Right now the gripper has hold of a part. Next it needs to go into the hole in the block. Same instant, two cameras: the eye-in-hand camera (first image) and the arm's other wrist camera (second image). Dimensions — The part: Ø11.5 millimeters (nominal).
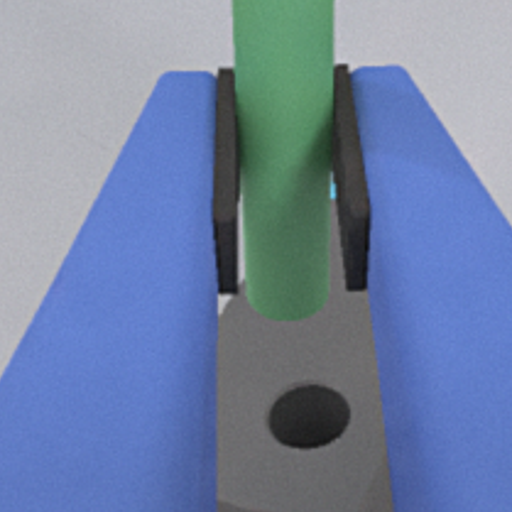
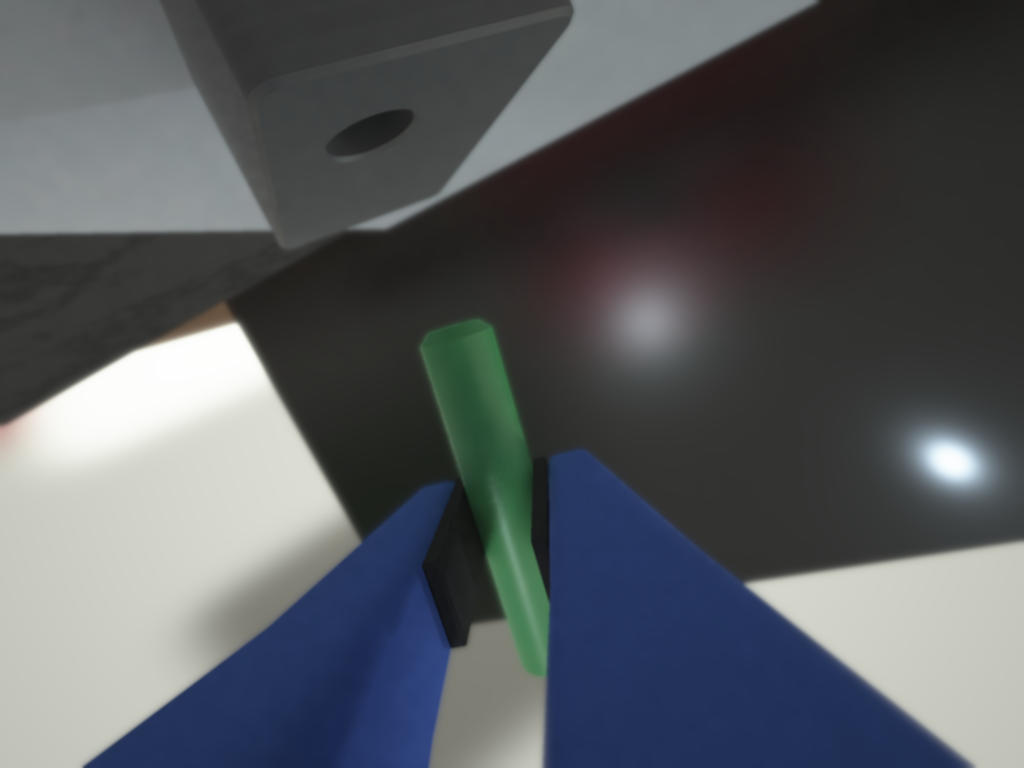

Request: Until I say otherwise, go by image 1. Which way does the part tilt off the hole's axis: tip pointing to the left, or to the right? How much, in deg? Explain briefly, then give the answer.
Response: Tip at [287, 298]
30 mm back along its center line: [285, 136]
If it were straight, that would be at [250, 134]
The difference has a component of 33.1 px to the right
At about 8.18 px/mm, that's 33.1 / 8.18 = 4.0 mm
Its back end leans asin(4.0 / 30) = 8° that way, so its tip points to the left
So: 8 degrees left

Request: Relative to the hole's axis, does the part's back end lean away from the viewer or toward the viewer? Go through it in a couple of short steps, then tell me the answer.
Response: If it were straight, the part would be seen about 44° from end-on
It's seen about 41° from end-on
Its back end leans 44 - 41 = 3° toward the viewer, so its tip points away from the viewer
So: toward

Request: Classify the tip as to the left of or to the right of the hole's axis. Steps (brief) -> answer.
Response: Tip at [287, 298], hole at [308, 414]
Gap along the axis ≈ 28.3 mm
Pushed straight in, it lands at [314, 413]
Its miss has a component of 6.4 px to the right
Scale that way ≈ 6.29 px/mm
Offset = 6.4 / 6.29 = 1.0 mm
So: right

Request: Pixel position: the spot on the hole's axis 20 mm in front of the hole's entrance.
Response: [289, 336]

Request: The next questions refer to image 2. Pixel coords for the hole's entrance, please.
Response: [372, 137]

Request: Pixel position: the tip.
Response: [452, 325]

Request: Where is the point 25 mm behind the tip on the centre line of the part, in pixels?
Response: [497, 474]

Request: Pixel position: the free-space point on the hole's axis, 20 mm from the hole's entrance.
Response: [435, 272]

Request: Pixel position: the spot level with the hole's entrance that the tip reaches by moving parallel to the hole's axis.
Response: [366, 141]
